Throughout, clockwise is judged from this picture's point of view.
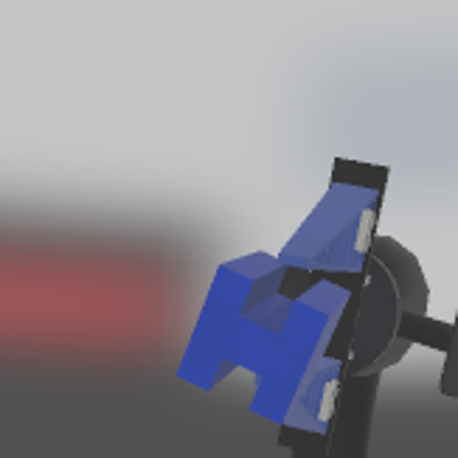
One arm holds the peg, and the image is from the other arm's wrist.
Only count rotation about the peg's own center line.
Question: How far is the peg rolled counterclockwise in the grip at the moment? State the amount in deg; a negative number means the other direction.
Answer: -13
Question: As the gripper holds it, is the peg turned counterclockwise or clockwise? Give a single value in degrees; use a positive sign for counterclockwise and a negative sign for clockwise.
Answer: -13
